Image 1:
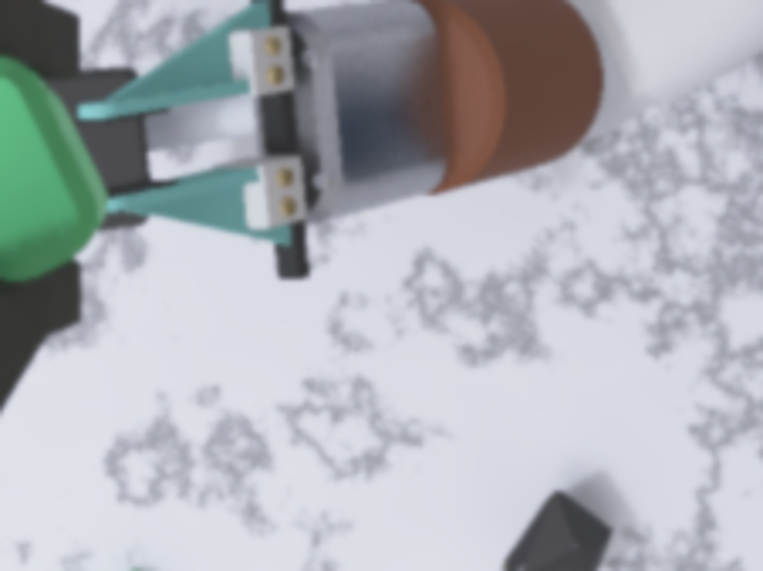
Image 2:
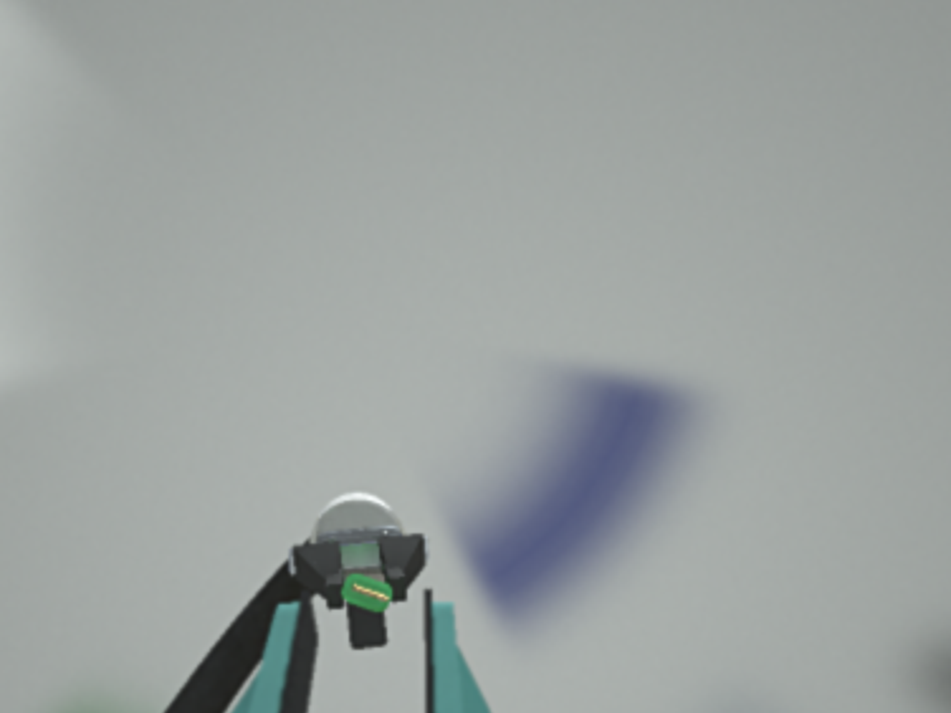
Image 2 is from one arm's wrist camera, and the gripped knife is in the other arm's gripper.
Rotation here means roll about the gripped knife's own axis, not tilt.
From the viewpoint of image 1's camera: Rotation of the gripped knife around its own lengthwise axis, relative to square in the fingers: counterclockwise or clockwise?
counterclockwise

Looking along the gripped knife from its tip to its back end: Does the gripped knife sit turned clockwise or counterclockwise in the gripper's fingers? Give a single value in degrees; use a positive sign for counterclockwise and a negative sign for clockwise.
-26

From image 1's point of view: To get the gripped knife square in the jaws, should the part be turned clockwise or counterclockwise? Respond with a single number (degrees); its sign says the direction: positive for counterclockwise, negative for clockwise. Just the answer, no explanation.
-26
